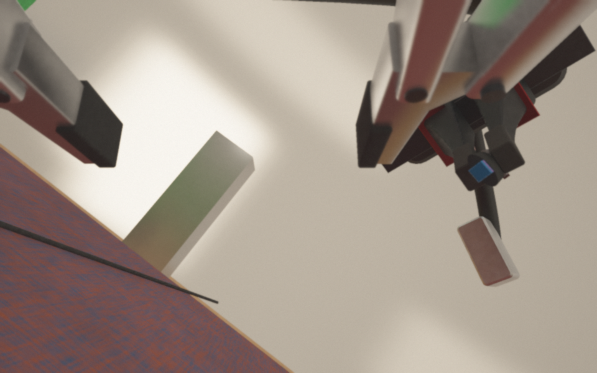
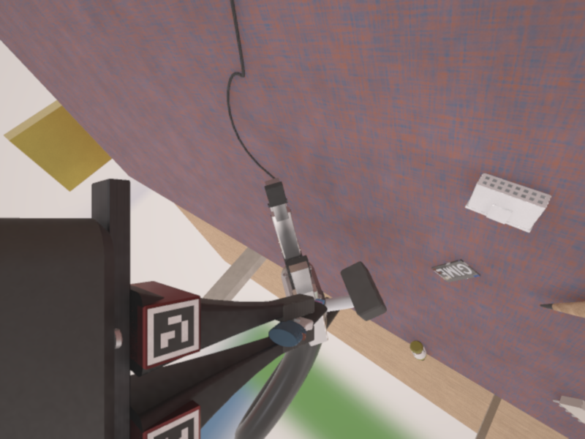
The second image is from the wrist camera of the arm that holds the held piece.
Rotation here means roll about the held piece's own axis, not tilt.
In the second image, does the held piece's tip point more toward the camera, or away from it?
away

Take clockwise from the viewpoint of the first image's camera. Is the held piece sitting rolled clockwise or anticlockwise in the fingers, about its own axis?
anticlockwise

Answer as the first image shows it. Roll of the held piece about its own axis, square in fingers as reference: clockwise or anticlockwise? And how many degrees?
anticlockwise, 9 degrees

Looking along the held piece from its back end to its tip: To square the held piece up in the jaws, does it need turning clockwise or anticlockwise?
anticlockwise
